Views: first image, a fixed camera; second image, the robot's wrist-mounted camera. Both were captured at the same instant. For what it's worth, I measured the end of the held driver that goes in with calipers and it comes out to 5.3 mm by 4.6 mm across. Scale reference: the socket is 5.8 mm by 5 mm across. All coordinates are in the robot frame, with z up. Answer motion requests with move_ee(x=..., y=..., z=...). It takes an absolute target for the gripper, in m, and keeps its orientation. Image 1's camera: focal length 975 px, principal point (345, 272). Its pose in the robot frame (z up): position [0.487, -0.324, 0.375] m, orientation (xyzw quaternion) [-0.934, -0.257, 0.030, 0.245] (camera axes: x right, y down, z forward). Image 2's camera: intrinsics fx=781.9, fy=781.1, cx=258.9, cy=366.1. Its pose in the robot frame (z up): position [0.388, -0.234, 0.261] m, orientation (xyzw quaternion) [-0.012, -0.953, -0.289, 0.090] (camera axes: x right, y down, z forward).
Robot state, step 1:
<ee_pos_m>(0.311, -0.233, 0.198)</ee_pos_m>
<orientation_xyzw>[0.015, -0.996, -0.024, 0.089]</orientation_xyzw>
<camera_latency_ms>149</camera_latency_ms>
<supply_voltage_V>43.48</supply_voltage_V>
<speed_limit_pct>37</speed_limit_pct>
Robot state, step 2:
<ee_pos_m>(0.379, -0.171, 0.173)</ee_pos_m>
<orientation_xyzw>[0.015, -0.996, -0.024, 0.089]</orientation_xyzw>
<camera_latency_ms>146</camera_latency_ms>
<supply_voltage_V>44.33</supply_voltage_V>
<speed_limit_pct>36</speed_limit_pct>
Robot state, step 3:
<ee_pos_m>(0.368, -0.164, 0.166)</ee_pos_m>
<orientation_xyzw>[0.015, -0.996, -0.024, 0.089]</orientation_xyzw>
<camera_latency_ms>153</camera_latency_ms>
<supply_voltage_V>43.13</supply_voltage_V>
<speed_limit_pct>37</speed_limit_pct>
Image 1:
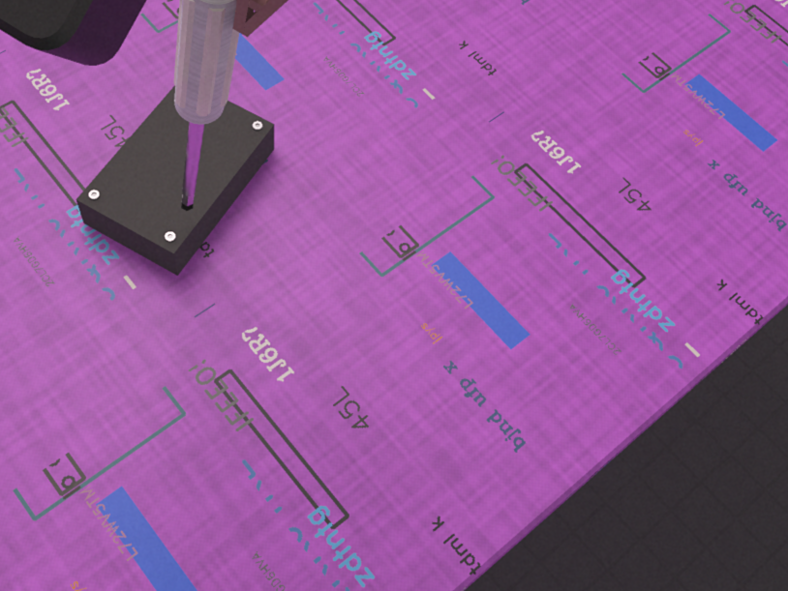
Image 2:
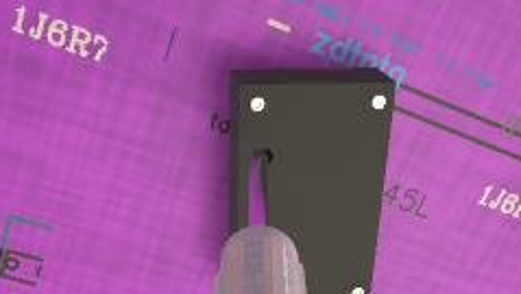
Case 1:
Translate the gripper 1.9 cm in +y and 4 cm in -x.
move_ee(x=0.328, y=-0.145, z=0.166)
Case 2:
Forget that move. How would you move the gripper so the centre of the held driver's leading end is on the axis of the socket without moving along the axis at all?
move_ee(x=0.363, y=-0.159, z=0.166)
